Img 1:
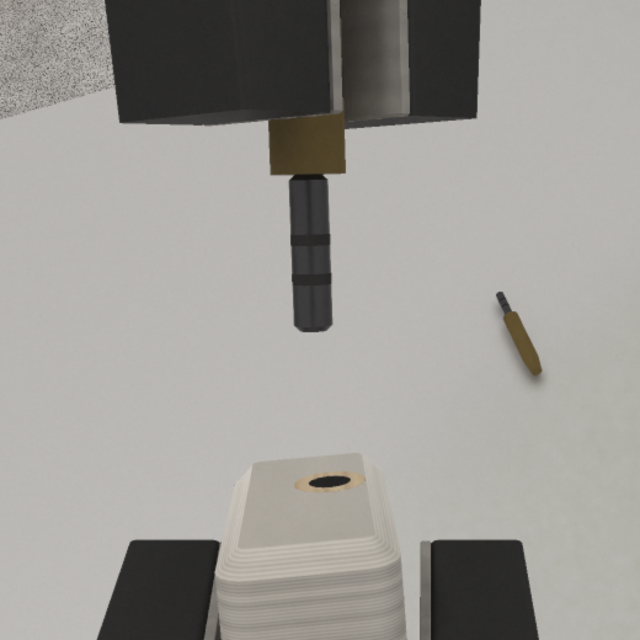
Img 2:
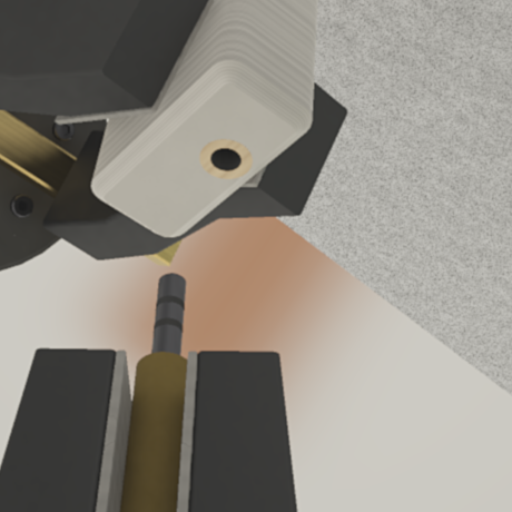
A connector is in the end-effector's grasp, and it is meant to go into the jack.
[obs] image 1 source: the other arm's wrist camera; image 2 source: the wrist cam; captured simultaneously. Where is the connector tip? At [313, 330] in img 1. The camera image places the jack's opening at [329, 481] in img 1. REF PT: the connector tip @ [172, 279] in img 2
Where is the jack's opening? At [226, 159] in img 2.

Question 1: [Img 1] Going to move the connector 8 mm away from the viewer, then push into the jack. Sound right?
Not yet. Tilt the connector's rear end 3° to the left and 2° toward the viewer, pivoting on its tip. Then make that move, and slide it straight in.
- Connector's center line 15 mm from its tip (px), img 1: [307, 162]
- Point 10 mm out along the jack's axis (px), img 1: [321, 382]
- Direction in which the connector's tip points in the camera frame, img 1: [0.02, 0.99, 0.10]
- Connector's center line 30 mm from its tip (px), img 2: [153, 492]
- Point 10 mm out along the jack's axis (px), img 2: [218, 212]
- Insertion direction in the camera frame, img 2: [0.08, -0.68, 0.73]
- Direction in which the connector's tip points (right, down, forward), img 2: [0.02, -0.68, 0.73]
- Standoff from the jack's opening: 16 mm
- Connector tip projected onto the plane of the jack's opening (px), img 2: [187, 189]
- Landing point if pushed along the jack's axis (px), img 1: [327, 506]
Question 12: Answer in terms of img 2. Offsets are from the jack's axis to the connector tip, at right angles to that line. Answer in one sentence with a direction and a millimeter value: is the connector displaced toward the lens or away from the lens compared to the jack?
It is displaced 7 mm away from the lens.
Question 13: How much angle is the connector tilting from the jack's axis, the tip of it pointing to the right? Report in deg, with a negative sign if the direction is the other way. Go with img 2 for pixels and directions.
-3
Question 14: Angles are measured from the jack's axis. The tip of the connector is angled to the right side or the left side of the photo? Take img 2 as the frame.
It is angled to the left side.
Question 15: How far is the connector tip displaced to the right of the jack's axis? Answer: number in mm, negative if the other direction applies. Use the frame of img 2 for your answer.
-4
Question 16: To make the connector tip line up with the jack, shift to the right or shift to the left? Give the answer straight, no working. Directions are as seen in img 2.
Right
